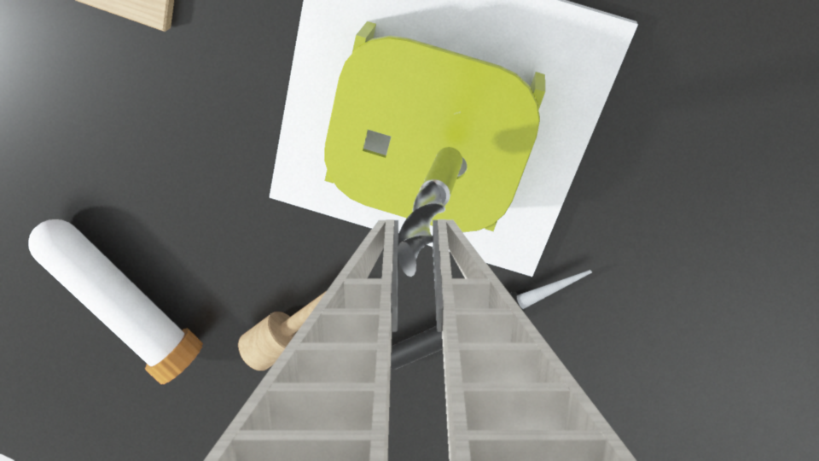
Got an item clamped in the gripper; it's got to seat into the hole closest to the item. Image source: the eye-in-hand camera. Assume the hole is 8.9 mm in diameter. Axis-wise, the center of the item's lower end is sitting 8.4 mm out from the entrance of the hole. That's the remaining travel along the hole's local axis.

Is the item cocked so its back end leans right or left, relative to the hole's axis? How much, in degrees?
3° left
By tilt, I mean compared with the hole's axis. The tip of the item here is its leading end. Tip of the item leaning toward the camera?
No
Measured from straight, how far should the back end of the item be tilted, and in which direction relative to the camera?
8°, away from the camera
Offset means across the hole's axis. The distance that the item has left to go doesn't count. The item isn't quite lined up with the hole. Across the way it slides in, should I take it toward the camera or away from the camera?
away
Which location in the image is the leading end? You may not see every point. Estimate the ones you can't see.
[449, 159]
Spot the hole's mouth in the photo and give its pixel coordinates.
[452, 166]
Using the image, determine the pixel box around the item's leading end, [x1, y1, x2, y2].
[438, 148, 460, 169]
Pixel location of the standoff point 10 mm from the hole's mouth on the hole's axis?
[448, 181]
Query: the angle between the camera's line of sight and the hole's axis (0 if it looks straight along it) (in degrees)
25
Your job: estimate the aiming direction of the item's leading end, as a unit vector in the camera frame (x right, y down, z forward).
[0.17, -0.37, 0.91]
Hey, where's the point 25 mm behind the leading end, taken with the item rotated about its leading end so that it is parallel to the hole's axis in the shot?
[439, 199]
